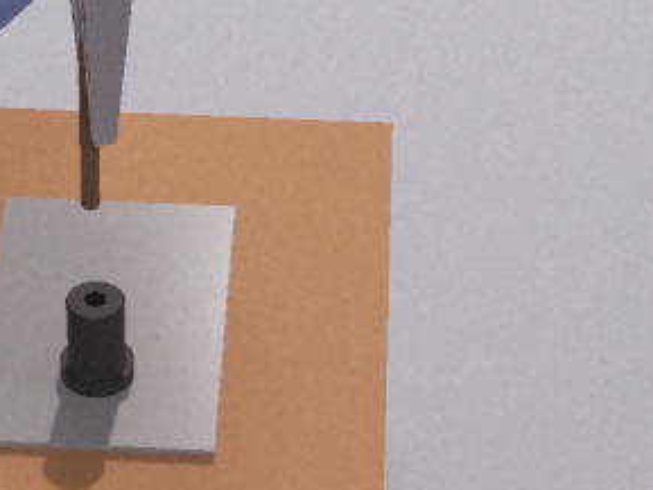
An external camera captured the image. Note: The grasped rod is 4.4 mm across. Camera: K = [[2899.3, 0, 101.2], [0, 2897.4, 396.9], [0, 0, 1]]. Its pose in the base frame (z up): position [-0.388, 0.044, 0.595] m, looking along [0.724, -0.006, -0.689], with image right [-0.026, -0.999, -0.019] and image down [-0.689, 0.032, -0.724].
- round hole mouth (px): [95, 299]
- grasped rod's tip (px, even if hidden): [90, 205]
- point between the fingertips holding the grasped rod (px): [99, 125]
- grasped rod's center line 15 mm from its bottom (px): [89, 157]
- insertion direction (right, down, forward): [0.02, 0.72, 0.69]
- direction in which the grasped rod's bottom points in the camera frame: [0.01, 0.65, 0.76]
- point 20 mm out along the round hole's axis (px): [93, 233]
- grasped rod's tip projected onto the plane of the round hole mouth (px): [93, 299]
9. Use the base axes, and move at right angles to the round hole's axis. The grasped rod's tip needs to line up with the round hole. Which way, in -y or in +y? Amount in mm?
-y, 0.5 mm
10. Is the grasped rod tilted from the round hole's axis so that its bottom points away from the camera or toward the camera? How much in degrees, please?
away, 6°
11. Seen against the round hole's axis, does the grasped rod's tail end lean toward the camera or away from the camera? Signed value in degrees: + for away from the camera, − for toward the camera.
-6
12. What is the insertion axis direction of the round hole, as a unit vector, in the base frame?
[0.00, 0.00, -1.00]
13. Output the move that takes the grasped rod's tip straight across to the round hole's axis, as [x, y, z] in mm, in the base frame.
[0.1, -0.5, 0.0]
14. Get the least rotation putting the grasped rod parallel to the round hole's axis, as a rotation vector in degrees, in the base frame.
[0, 6, 0]
